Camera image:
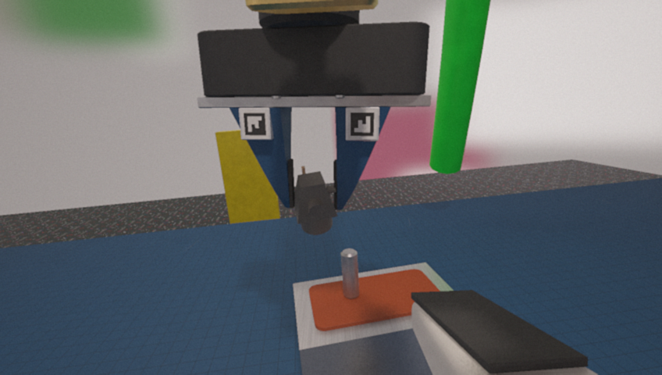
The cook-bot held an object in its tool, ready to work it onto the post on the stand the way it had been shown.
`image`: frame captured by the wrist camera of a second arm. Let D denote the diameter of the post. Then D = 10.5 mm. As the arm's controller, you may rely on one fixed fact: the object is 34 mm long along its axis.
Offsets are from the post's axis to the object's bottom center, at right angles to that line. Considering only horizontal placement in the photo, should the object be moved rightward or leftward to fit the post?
It should be moved rightward.
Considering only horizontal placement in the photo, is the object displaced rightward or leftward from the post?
It's displaced leftward.
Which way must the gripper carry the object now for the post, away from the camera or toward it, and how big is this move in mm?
Toward the camera, 3.3 mm.
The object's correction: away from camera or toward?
Toward the camera.
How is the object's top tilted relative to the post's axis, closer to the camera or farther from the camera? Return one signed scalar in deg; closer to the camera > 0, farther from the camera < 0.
21.0
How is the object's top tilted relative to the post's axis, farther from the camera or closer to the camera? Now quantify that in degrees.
closer, 21.0°
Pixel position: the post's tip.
(348, 251)
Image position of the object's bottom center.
(317, 224)
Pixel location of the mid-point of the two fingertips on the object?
(314, 207)
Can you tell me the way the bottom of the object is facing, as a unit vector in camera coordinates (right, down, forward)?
[0.08, 0.81, 0.58]
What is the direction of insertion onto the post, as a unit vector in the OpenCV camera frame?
[0.07, 0.97, 0.25]
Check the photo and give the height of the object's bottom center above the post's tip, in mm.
18.7 mm
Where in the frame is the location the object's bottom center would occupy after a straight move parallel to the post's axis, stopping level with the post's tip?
(319, 251)
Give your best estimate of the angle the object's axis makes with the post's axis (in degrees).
21.0°
